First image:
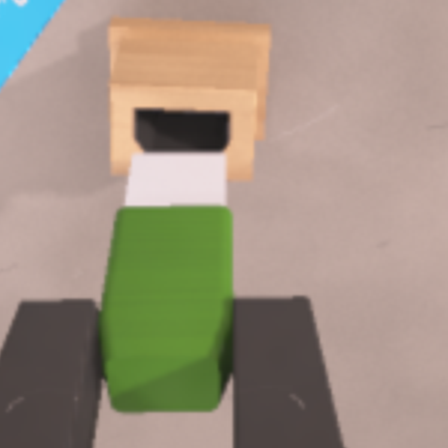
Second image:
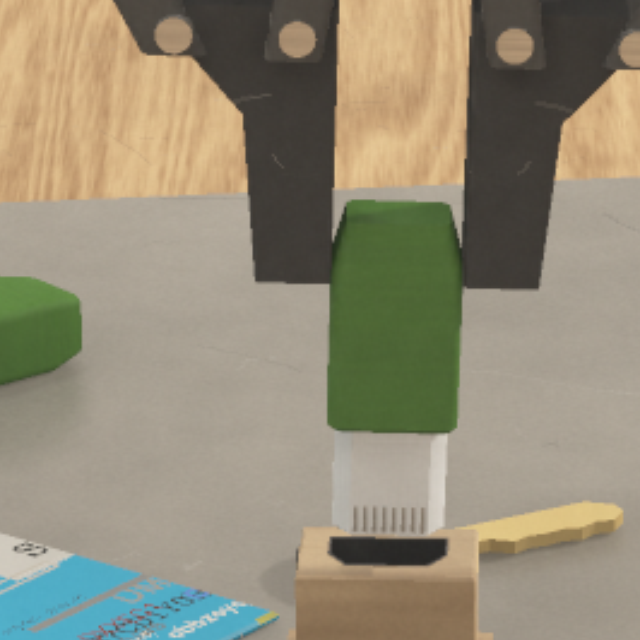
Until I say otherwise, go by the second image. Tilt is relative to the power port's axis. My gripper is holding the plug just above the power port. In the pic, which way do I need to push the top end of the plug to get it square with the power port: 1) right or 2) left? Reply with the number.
2
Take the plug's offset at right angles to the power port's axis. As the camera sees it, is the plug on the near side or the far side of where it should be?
the near side
